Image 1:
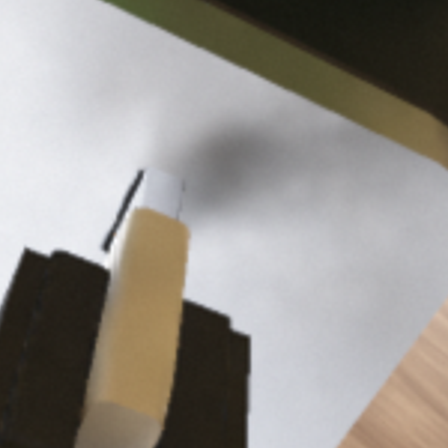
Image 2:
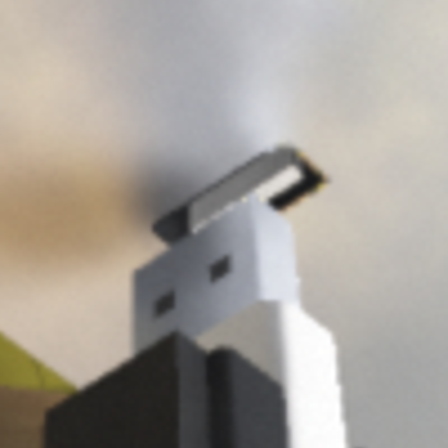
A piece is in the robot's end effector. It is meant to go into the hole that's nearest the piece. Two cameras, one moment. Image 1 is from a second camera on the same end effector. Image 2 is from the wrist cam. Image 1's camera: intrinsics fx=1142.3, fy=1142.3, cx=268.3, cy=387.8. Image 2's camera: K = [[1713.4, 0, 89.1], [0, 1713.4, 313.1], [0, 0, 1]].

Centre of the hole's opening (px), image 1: [139, 218]
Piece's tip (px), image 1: [147, 213]
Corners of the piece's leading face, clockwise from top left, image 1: [148, 164], [185, 180], [145, 259], [110, 245]
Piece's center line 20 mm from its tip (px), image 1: [128, 313]
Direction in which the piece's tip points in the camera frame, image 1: [0.01, -0.64, 0.77]
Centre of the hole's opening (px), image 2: [239, 204]
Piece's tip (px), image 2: [210, 247]
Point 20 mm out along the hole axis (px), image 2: [252, 410]
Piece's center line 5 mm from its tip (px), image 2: [212, 296]
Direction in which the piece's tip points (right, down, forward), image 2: [0.02, -0.72, 0.69]
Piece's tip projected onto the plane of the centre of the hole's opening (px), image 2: [208, 222]
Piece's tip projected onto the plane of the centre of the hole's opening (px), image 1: [149, 201]
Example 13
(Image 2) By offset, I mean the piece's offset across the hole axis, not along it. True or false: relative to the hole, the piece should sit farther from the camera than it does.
False
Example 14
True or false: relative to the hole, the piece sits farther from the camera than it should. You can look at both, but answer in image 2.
True
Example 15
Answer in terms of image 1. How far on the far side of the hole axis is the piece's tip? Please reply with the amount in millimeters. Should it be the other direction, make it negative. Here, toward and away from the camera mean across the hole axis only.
-2.7
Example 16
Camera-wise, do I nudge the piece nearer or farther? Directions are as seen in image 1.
farther
